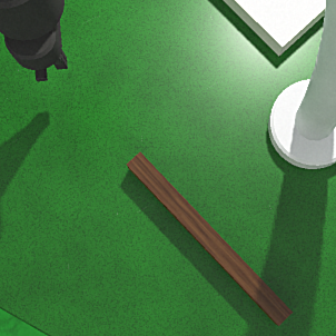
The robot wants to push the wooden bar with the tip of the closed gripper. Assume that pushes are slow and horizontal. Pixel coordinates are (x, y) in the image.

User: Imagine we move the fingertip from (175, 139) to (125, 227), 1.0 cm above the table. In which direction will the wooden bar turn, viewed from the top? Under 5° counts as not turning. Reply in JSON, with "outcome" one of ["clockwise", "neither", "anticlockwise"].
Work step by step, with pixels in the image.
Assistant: In the image, it goes mostly down.
The center of mass is at (207, 238).
The push's line passes left of the center of mass.
Pushing down, left of the center of mass, turns it counterclockwise.
Answer: {"outcome": "anticlockwise"}
